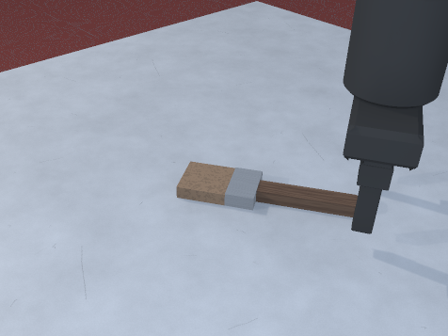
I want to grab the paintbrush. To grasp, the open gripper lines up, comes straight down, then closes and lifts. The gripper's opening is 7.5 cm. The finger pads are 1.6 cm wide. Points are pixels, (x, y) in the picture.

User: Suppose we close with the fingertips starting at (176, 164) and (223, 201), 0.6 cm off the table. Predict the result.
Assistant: A finger hits the paintbrush on the way in.
